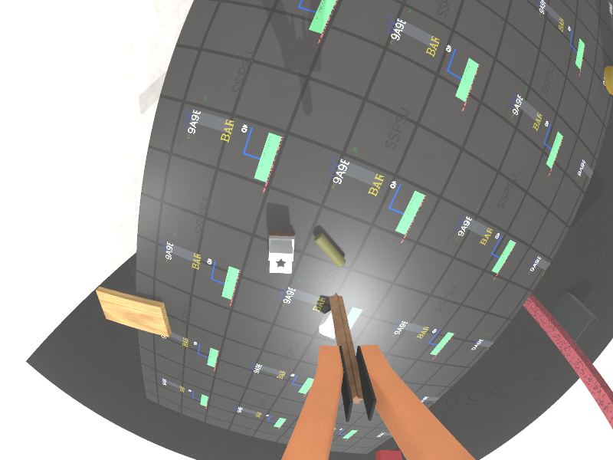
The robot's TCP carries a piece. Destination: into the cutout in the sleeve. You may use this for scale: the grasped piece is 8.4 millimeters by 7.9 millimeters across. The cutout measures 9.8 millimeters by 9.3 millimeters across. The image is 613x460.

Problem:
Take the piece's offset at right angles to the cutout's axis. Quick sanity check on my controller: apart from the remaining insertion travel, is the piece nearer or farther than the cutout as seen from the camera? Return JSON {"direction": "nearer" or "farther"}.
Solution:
{"direction": "nearer"}
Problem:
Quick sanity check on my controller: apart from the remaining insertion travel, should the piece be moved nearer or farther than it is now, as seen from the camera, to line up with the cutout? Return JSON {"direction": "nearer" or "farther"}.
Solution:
{"direction": "farther"}
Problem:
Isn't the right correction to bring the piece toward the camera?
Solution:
No
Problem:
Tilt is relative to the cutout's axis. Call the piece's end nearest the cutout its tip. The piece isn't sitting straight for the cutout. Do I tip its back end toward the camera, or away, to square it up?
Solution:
Toward
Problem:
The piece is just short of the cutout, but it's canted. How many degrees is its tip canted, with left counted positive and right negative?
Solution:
-2°
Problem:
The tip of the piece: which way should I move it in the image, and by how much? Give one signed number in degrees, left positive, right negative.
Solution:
2°
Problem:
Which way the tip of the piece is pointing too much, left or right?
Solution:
It points too much to the right.
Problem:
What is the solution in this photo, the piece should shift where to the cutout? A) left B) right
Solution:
A
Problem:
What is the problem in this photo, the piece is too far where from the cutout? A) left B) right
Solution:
B
